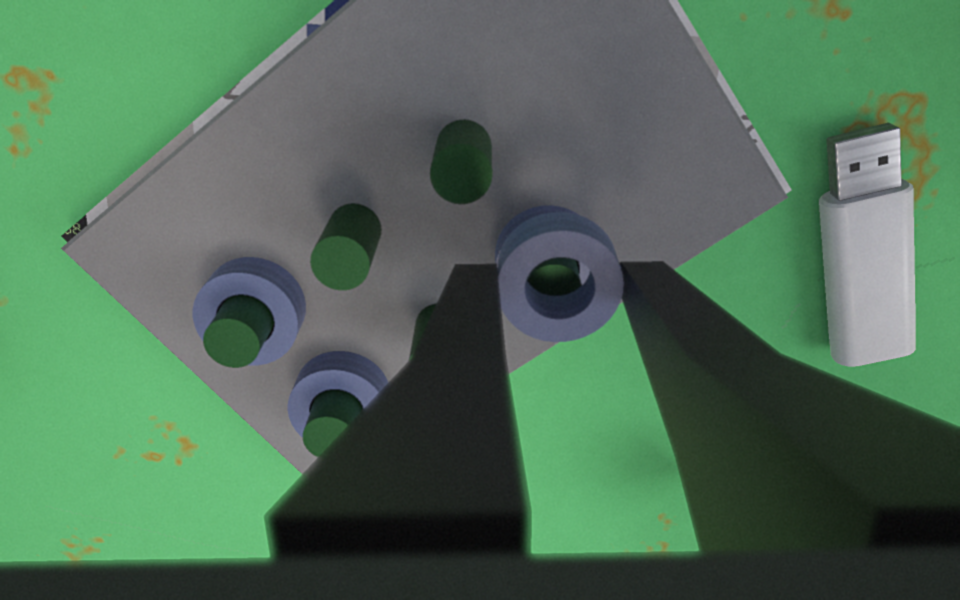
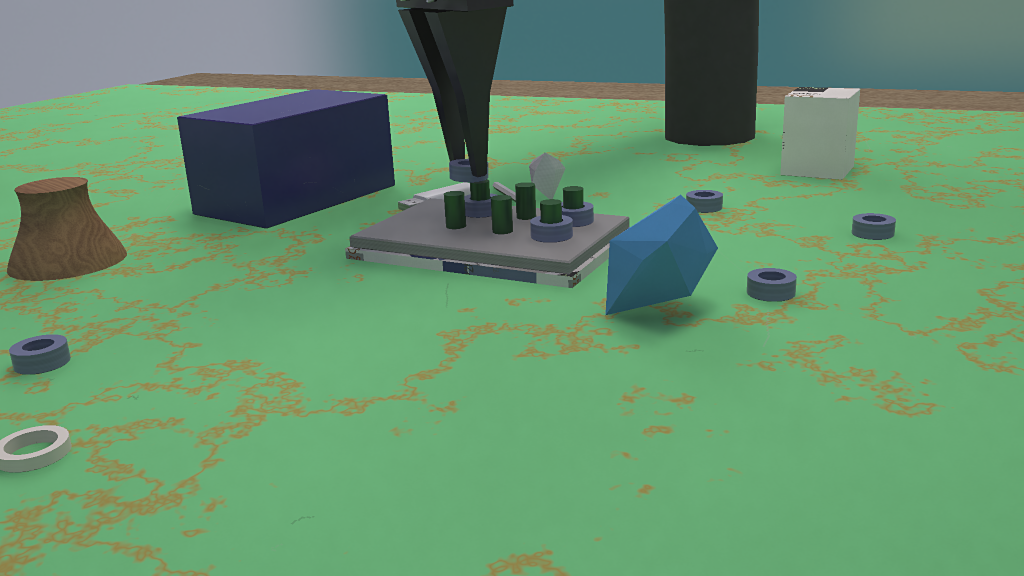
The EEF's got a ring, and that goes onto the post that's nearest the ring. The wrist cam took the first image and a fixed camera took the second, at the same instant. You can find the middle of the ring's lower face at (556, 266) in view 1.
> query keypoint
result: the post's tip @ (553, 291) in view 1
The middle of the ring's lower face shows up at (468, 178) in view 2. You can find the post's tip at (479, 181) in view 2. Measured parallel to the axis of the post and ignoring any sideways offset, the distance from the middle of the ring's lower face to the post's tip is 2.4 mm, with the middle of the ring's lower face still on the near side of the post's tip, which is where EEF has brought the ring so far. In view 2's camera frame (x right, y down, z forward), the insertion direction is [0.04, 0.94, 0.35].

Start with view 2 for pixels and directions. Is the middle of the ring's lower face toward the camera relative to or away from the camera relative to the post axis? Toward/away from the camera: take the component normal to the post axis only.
Toward
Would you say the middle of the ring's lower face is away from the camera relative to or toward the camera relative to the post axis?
Toward
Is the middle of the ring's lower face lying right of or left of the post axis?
Left
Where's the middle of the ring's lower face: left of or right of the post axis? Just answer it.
Left
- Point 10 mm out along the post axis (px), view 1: (557, 317)
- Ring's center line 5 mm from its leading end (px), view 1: (558, 280)
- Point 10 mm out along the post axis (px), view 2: (478, 162)
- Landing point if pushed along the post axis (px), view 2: (469, 182)
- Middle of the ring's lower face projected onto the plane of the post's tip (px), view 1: (555, 261)
